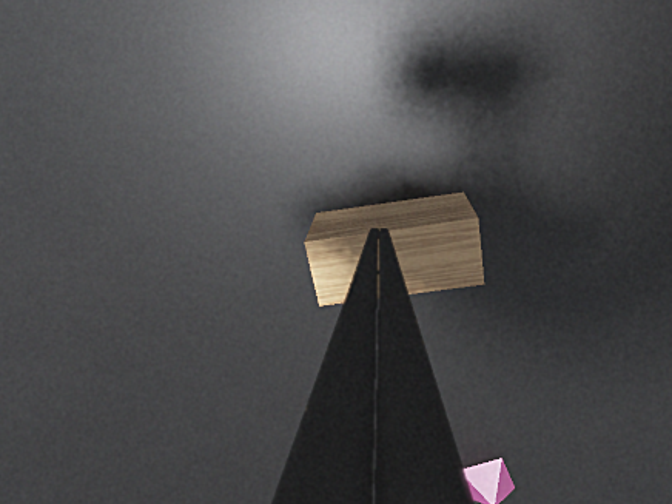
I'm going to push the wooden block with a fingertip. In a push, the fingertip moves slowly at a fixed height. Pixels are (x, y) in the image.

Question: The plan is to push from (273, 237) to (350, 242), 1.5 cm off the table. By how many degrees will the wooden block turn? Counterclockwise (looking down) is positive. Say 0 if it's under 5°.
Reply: 0
